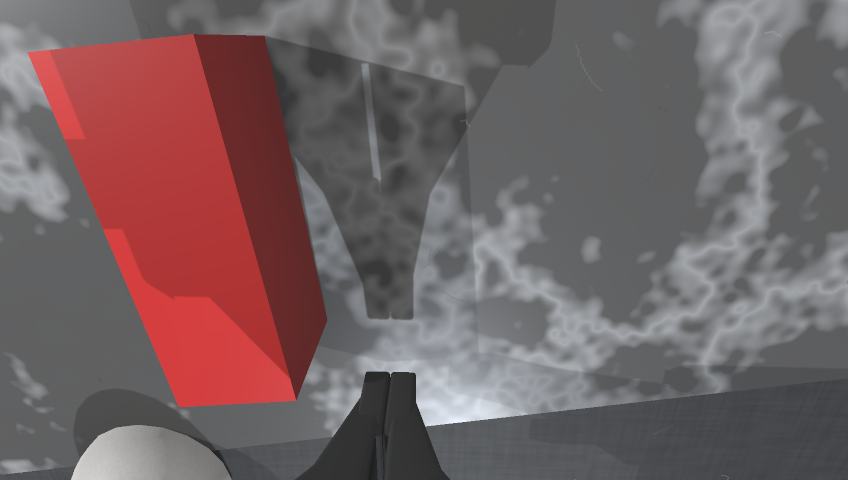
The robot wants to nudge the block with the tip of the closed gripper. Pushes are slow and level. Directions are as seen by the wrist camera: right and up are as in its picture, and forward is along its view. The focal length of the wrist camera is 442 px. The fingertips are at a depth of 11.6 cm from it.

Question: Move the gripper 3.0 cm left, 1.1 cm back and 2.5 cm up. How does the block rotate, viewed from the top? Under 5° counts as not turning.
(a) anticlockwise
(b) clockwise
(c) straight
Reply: b

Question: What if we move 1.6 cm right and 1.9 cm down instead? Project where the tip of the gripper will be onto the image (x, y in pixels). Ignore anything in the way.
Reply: [453, 466]

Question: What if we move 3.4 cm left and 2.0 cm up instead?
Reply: [261, 316]
